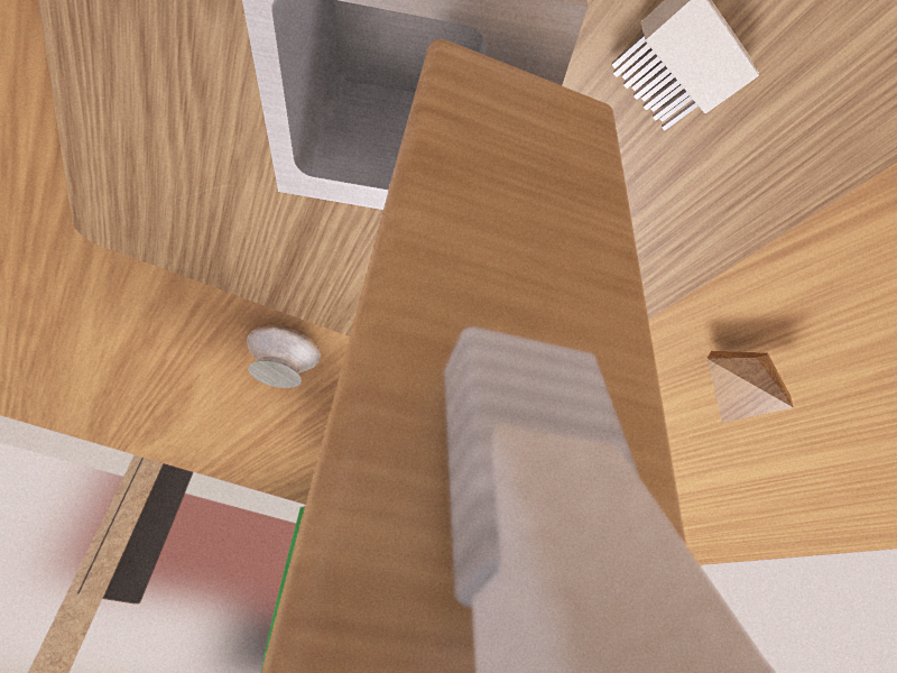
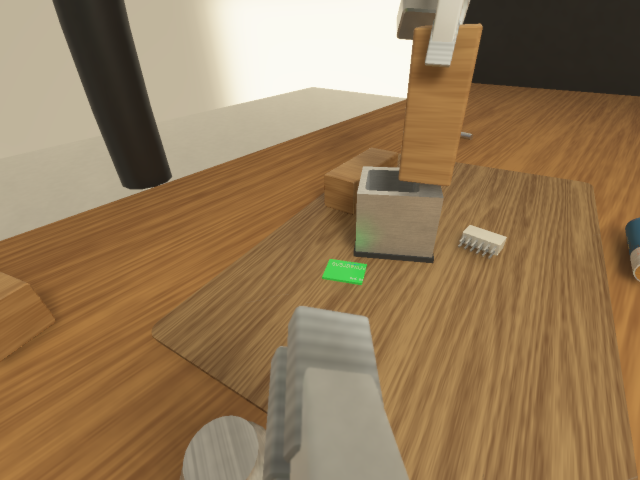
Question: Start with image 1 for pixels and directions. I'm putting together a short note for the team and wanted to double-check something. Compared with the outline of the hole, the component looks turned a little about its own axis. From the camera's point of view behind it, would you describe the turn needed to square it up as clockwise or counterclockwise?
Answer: Counterclockwise
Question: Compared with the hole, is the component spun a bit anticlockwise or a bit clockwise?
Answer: clockwise
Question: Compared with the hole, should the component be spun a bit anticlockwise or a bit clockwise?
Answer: anticlockwise
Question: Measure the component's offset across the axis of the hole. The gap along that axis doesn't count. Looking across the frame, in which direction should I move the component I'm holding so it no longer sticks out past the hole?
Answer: To the left.
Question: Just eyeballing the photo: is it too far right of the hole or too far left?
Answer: It's too far right.
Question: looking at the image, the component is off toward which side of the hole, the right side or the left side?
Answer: the right side
